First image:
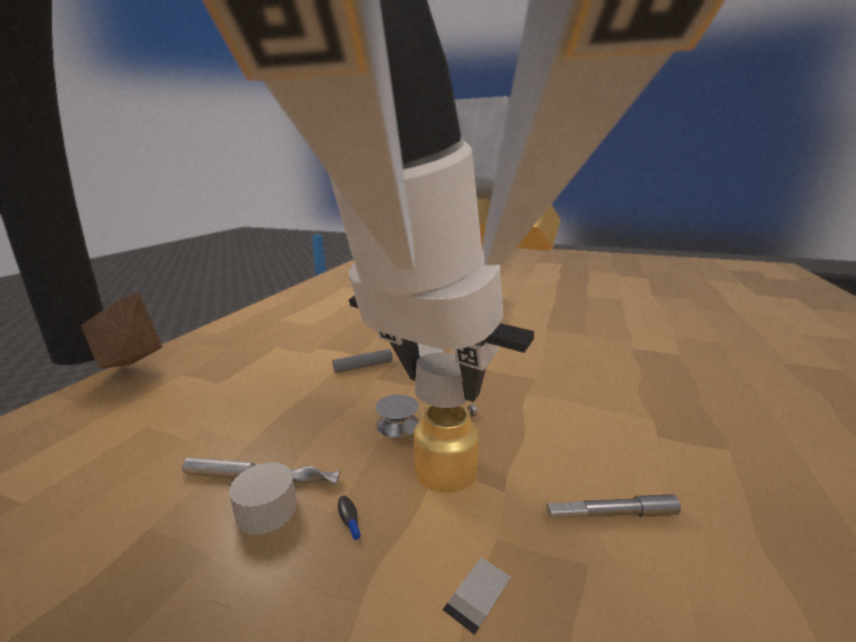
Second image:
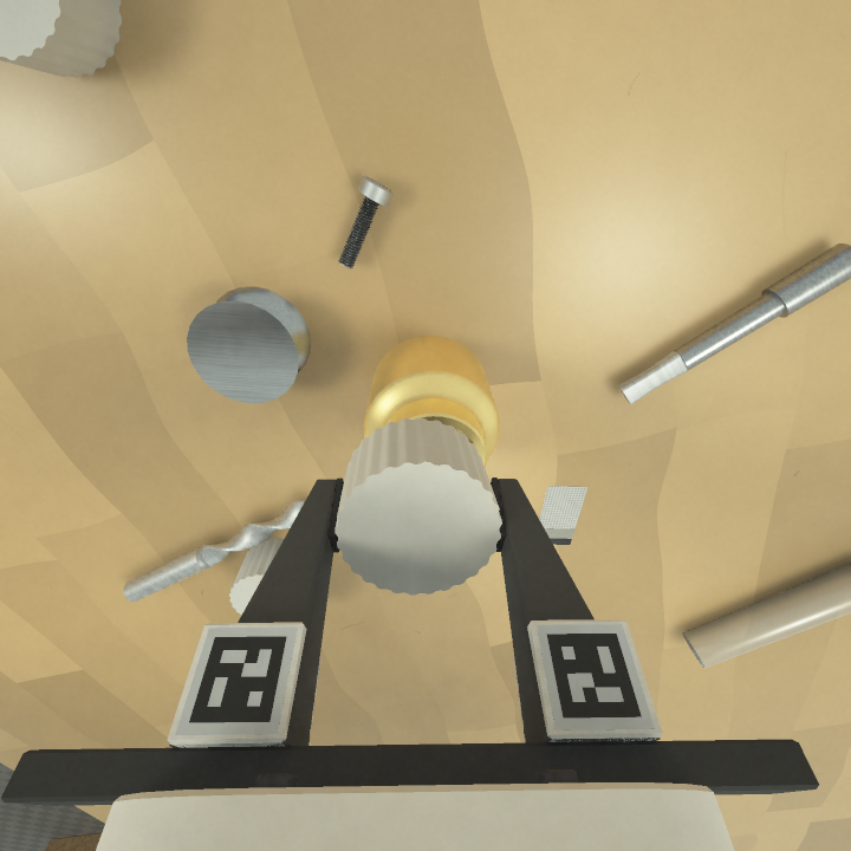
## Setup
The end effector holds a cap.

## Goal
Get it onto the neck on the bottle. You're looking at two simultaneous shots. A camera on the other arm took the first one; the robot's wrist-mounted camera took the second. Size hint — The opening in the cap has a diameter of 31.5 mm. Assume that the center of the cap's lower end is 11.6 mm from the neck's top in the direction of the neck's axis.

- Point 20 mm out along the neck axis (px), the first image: [446, 385]
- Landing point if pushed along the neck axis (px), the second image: [415, 454]
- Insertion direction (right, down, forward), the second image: [-0.02, -0.51, 0.86]
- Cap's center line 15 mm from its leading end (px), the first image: [444, 372]
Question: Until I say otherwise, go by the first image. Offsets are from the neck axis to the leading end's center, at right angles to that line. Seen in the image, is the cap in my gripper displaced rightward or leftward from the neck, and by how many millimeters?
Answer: Leftward, 3.0 mm
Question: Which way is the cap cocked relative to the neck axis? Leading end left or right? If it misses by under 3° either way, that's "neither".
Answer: Left
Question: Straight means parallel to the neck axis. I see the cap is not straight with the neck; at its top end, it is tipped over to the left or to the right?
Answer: It is tipped to the right.
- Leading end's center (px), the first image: [441, 393]
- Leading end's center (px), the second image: [415, 480]
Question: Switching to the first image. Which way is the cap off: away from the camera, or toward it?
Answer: away
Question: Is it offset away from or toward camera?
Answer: Away
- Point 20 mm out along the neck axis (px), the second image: [436, 509]
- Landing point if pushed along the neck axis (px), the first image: [441, 408]
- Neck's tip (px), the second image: [433, 461]
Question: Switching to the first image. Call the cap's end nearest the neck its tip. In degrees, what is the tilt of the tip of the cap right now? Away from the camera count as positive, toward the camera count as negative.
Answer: -3°
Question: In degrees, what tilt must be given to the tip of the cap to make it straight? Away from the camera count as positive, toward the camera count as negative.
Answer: +3°
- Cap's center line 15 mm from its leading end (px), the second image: [418, 517]
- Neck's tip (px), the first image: [446, 413]
